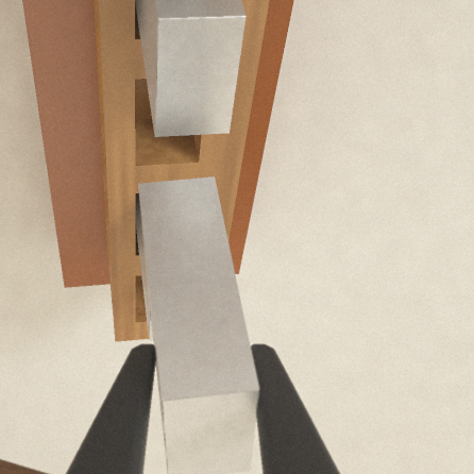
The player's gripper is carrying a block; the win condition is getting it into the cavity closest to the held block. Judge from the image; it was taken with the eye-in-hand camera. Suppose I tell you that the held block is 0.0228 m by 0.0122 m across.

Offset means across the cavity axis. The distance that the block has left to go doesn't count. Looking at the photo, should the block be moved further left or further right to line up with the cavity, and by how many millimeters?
Further right, 1 mm

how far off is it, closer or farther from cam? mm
closer, 9 mm

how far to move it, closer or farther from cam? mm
farther, 9 mm

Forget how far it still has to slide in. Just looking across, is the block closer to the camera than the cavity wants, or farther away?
closer

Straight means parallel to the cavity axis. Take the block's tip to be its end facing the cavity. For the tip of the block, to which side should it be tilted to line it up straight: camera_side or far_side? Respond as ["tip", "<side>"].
["tip", "camera_side"]

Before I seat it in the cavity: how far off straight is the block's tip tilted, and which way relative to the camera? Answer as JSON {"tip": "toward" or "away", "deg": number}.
{"tip": "away", "deg": 6.6}

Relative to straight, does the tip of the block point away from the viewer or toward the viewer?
away

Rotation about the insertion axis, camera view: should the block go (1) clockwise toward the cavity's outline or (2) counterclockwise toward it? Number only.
1

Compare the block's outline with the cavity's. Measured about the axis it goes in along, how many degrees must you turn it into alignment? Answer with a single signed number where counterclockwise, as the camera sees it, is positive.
-3.3 degrees

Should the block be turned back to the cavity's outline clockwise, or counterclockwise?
clockwise
